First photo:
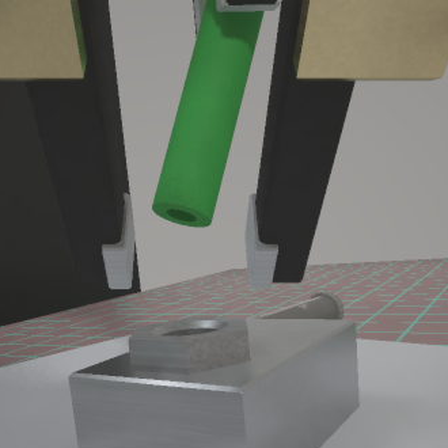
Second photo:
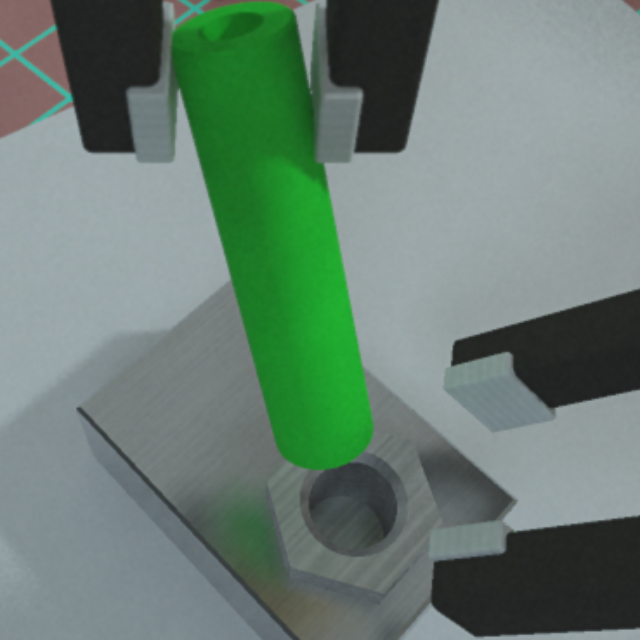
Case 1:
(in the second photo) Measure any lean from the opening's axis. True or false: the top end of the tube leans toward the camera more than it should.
False
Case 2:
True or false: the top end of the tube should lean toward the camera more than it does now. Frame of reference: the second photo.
True
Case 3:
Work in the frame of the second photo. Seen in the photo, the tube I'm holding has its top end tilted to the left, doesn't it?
Yes
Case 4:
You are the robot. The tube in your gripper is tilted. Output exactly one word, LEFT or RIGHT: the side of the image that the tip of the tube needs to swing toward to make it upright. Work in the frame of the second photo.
LEFT
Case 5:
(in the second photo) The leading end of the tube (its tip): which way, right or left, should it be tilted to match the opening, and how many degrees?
Left, 18°
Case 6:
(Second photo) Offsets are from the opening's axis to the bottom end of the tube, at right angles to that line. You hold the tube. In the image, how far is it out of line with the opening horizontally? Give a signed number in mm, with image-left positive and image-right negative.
+9 mm
